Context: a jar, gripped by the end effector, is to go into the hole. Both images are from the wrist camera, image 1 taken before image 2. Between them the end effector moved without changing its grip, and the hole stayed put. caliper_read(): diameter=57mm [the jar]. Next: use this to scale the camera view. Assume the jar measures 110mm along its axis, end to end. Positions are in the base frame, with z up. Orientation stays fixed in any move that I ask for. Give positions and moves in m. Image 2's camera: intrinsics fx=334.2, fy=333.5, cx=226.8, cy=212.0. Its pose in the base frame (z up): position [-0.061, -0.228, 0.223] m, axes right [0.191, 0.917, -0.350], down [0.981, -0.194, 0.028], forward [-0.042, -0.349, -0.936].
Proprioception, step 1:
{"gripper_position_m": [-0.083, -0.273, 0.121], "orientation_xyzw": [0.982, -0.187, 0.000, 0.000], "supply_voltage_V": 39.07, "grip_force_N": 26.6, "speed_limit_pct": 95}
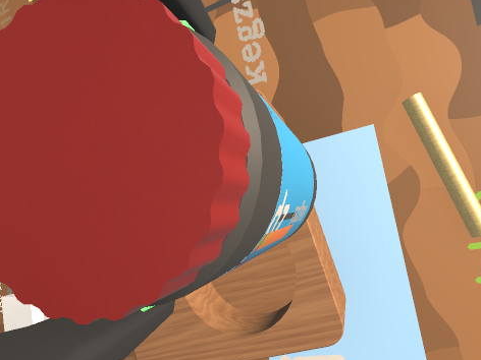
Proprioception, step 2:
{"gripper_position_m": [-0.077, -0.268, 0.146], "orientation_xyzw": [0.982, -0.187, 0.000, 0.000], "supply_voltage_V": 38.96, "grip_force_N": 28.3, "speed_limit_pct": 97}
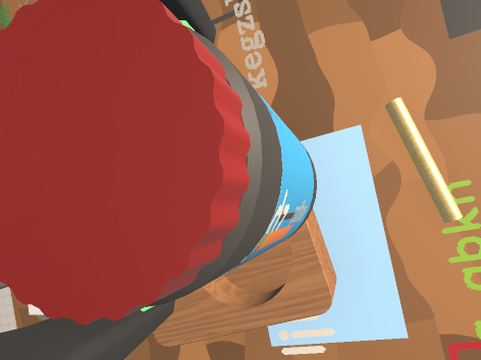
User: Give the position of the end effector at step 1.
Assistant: [-0.083, -0.273, 0.121]

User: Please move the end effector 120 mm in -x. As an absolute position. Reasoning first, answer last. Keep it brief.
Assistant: Now at [-0.077, -0.268, 0.146]
Move by [-0.120, 0.000, 0.000]
x: -0.077 - 0.120 = -0.197
y: -0.268 + 0.000 = -0.268
z: 0.146 + 0.000 = 0.146
Answer: [-0.197, -0.268, 0.146]

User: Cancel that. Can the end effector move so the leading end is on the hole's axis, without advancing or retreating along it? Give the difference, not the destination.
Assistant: [0.032, -0.023, 0.000]
